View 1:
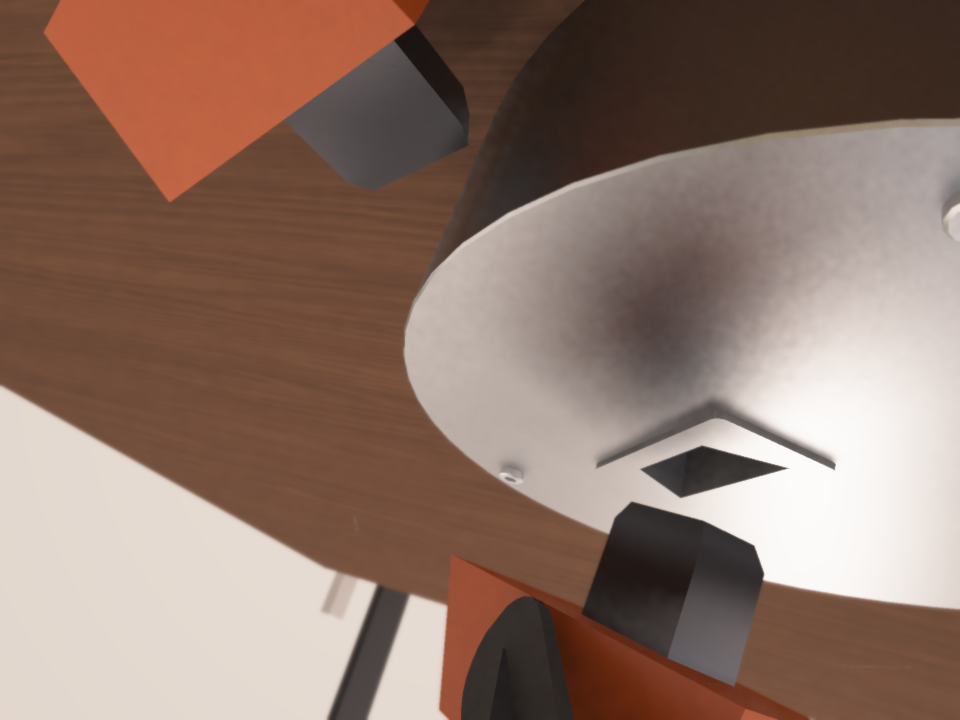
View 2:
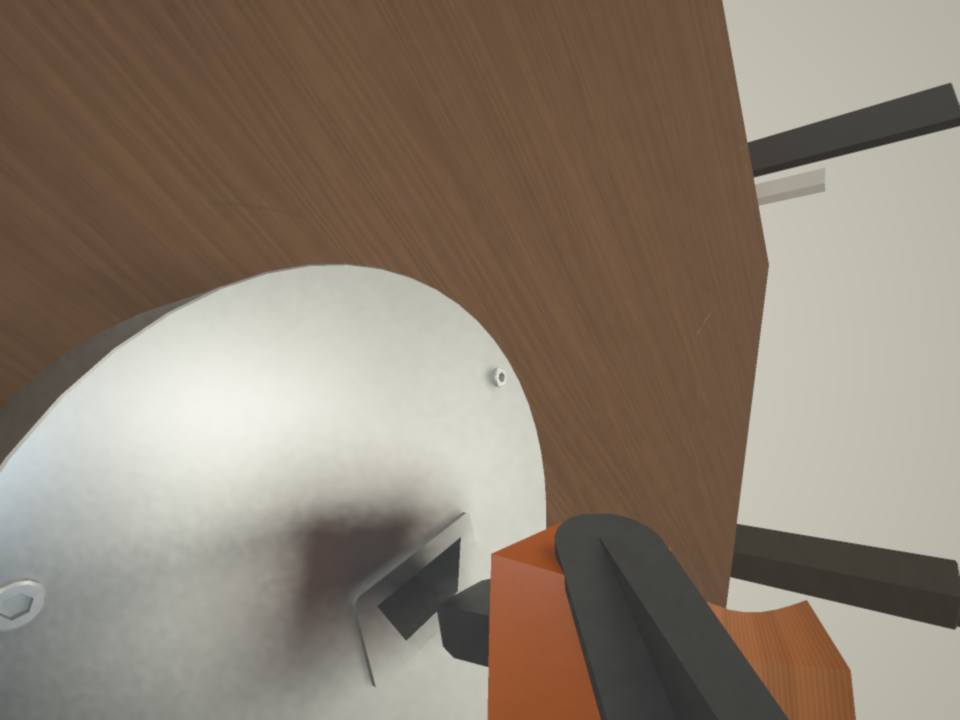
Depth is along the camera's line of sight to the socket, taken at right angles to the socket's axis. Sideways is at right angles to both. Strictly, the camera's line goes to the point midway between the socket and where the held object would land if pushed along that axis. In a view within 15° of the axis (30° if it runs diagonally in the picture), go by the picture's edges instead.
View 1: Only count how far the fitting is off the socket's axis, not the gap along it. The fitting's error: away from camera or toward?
Toward the camera.
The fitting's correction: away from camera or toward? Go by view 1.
Away from the camera.
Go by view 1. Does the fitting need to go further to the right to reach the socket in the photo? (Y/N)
Y
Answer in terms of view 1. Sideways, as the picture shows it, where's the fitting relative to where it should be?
Too far left
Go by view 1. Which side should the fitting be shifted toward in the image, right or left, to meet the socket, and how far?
Right, 1.8 mm
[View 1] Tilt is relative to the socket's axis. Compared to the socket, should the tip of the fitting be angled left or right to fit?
Left.
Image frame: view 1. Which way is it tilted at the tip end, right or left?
right
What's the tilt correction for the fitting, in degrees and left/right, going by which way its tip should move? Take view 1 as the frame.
9° left
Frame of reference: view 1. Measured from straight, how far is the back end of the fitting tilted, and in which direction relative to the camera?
10°, away from the camera
